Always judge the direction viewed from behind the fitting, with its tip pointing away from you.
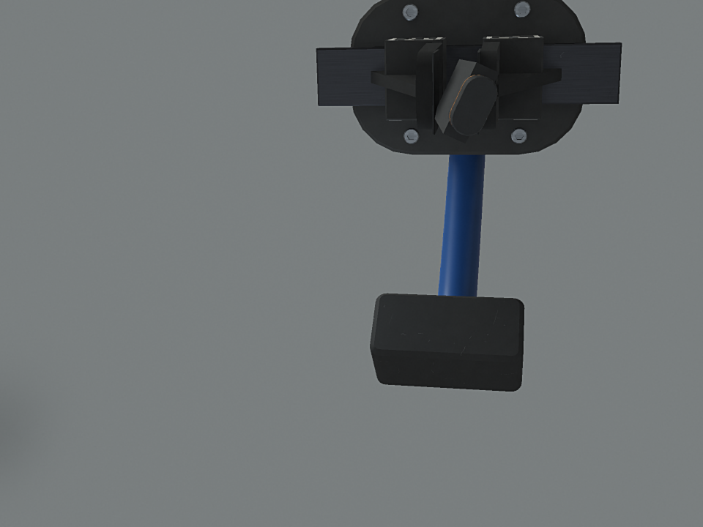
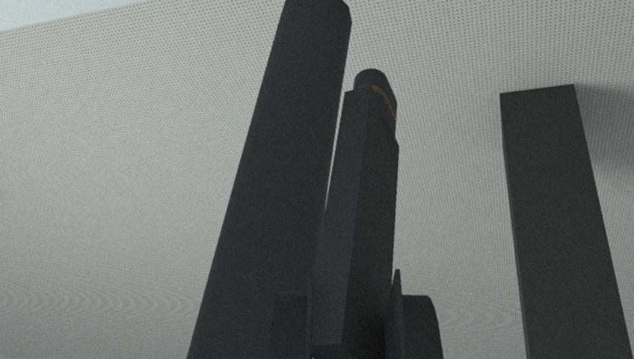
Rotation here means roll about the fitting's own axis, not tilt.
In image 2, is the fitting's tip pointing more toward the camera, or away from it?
away
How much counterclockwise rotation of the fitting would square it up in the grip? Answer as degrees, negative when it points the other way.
-25
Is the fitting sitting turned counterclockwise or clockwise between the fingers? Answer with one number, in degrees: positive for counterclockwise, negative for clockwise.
25
